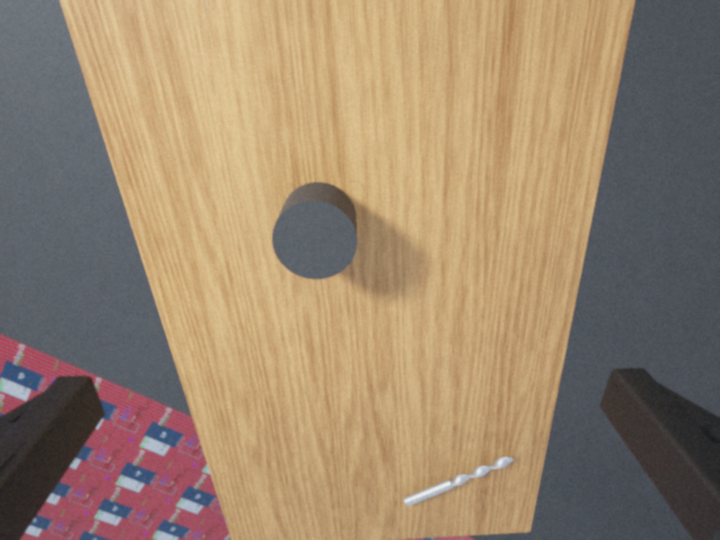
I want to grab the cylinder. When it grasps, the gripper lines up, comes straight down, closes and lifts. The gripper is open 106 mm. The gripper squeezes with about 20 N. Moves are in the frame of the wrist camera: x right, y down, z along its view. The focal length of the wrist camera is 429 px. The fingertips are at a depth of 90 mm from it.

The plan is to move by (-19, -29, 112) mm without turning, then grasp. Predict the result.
A finger catches its edge, and pushes it aside.
